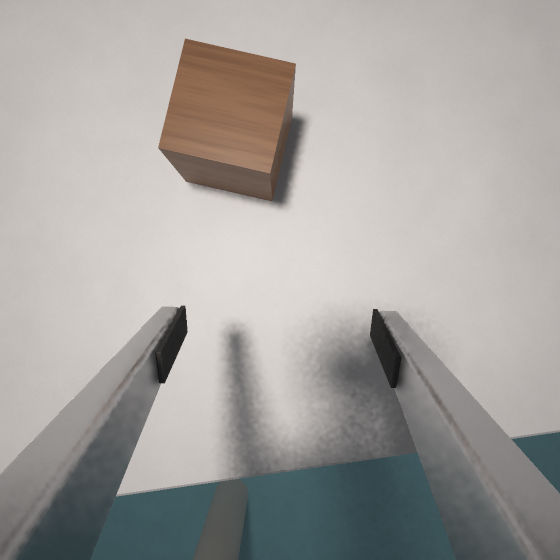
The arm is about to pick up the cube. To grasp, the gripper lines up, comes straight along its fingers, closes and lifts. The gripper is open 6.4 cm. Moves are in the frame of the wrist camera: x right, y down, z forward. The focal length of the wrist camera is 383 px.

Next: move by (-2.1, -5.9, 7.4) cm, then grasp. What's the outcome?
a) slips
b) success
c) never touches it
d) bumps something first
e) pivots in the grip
a
